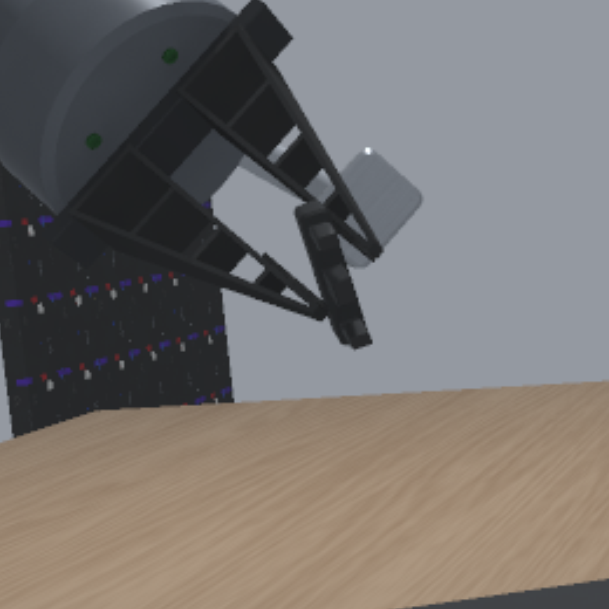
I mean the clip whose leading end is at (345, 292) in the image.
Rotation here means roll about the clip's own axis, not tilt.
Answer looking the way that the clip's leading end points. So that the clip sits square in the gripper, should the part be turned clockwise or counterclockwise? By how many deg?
Clockwise, 30°
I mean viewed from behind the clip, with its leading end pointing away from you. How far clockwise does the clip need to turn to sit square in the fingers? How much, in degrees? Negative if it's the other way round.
30
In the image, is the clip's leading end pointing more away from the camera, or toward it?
Toward
